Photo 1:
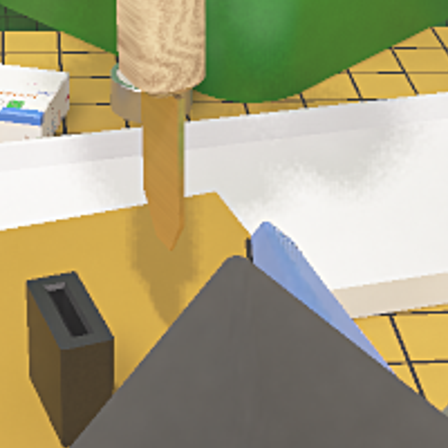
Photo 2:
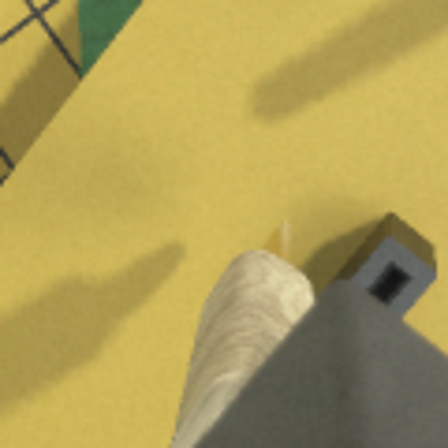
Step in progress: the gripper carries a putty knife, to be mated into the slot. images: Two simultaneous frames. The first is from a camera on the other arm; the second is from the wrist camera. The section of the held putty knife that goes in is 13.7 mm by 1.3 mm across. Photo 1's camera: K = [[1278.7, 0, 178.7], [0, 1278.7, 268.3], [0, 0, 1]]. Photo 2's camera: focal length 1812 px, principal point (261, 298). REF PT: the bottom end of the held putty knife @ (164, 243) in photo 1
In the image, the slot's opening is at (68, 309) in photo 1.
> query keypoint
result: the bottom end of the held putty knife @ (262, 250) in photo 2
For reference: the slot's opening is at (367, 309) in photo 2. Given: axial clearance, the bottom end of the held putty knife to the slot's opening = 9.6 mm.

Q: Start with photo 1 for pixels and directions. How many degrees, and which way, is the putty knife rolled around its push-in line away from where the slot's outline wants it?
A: 6.3° counterclockwise.
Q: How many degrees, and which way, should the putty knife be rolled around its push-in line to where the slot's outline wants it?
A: 6.3° clockwise.
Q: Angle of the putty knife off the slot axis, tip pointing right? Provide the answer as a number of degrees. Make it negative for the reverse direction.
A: 2.6
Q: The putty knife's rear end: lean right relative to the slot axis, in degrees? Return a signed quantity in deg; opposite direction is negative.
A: -2.6
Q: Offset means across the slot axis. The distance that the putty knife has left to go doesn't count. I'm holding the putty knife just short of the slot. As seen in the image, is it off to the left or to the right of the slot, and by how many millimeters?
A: To the right, 17.5 mm
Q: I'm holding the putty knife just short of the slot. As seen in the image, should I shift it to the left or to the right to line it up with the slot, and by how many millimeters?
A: To the left, 17.5 mm
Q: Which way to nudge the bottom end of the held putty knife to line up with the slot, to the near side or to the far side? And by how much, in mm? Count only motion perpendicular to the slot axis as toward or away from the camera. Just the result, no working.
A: Near side, 7.7 mm
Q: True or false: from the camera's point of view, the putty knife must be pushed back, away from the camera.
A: False
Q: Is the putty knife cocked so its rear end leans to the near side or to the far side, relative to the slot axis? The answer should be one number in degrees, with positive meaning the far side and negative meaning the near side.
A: -2.1
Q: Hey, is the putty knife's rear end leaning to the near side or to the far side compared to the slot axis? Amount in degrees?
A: Near side, 2.1°
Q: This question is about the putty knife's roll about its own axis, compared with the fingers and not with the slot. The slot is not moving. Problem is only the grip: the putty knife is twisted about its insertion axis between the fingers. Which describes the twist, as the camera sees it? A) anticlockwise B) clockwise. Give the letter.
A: A
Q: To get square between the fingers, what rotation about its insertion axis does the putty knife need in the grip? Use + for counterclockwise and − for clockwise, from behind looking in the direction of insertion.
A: -6.3°
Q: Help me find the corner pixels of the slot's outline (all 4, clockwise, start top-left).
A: (48, 287), (63, 284), (89, 331), (74, 334)
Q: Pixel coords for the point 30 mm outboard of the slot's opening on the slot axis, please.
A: (66, 166)
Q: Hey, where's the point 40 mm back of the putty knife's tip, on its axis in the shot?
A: (160, 46)
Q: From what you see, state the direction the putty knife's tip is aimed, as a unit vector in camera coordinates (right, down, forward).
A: [0.01, 0.80, 0.60]
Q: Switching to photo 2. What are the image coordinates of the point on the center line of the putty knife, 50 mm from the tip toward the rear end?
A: (253, 334)
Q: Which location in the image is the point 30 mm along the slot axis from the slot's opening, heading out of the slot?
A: (363, 356)
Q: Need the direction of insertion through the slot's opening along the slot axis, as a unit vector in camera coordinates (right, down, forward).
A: [0.08, -0.21, 0.97]
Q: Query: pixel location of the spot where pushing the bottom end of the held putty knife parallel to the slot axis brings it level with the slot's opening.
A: (267, 239)
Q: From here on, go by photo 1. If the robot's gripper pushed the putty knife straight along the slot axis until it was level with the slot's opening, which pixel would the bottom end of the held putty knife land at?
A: (163, 285)
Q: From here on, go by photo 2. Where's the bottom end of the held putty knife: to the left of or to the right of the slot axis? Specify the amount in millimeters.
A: Left, 15.7 mm
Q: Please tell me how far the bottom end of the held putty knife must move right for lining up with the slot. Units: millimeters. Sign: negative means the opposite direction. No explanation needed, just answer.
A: 15.7
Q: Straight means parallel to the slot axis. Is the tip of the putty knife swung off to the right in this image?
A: No.
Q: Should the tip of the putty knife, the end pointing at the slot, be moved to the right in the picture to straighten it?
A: Yes
